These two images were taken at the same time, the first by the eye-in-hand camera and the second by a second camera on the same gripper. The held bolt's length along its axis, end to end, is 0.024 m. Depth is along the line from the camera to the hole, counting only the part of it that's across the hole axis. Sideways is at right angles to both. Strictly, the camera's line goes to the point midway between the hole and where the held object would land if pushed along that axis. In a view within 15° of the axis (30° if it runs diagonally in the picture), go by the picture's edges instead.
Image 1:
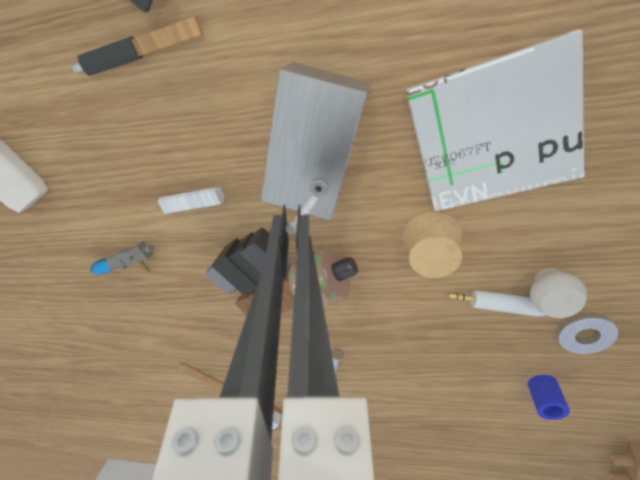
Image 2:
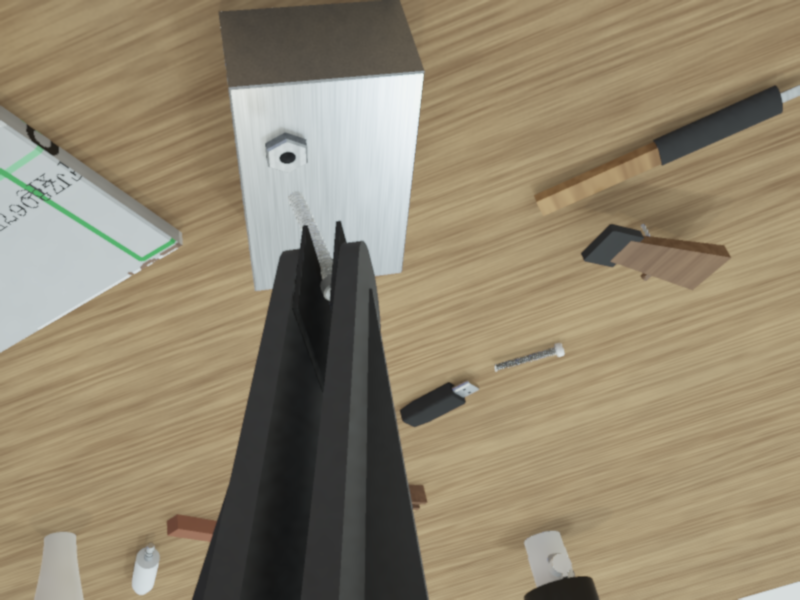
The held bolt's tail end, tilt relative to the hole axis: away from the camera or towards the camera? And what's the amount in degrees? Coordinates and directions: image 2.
4° towards
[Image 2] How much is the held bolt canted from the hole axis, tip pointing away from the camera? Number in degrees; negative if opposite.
4
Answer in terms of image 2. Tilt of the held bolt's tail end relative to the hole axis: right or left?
Right
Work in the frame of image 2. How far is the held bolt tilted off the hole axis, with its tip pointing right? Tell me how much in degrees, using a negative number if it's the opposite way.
-10
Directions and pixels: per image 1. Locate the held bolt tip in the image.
(314, 199)
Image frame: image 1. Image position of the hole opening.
(318, 188)
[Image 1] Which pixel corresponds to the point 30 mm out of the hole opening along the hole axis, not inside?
(304, 222)
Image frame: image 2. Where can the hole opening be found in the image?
(287, 157)
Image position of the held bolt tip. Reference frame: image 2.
(295, 197)
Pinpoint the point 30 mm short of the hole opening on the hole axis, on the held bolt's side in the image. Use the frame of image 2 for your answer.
(310, 282)
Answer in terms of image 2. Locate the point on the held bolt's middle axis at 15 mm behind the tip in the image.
(320, 253)
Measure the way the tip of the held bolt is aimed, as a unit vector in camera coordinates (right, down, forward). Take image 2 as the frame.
[-0.36, -0.72, 0.60]
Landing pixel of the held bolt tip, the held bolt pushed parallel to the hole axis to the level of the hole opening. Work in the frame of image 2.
(287, 157)
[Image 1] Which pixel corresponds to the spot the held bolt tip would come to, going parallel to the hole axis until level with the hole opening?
(318, 189)
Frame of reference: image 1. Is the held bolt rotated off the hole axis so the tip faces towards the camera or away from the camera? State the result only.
Towards
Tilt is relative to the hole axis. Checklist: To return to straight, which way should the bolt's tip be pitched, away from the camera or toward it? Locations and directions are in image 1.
The tip should be pitched 6° away from the camera.
